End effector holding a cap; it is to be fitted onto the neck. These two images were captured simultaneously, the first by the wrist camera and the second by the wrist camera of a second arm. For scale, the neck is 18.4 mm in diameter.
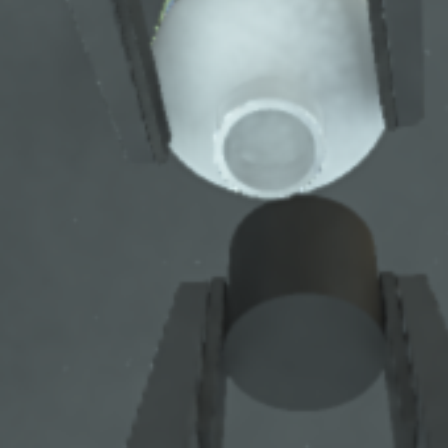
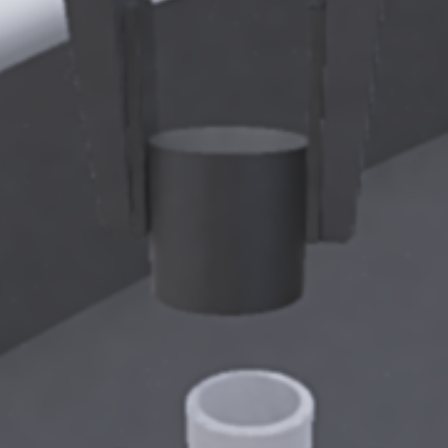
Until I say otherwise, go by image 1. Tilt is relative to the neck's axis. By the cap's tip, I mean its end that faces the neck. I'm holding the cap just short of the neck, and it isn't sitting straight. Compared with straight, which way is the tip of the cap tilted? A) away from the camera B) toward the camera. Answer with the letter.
B
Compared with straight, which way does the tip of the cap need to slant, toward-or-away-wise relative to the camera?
Away from the camera
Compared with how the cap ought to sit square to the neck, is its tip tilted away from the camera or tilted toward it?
Toward it
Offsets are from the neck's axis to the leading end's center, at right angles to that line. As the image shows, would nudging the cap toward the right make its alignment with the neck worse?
Yes
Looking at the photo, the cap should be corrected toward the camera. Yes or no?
Yes
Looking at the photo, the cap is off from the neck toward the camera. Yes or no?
No
